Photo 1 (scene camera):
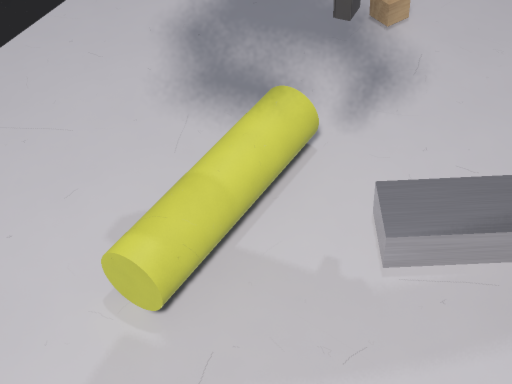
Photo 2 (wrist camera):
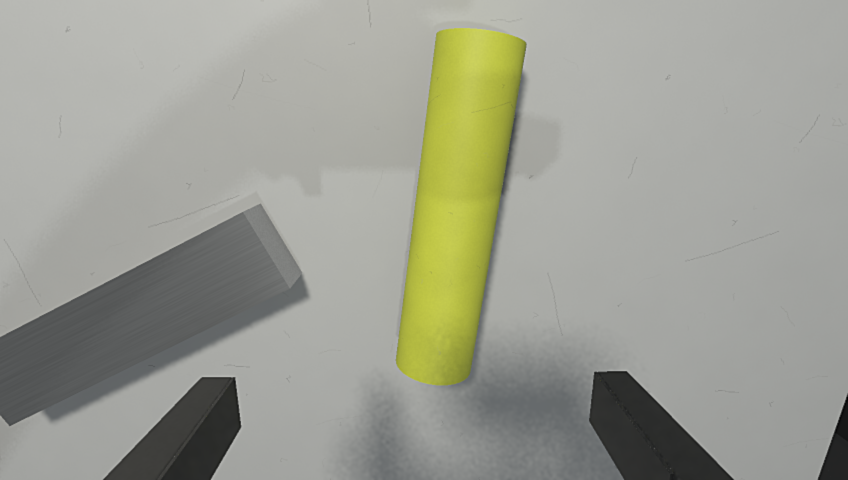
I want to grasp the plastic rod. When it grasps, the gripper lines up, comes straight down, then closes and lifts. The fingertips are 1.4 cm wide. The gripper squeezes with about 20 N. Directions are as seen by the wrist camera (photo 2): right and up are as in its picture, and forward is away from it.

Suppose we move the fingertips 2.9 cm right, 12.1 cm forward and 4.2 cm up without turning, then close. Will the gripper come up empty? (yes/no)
no
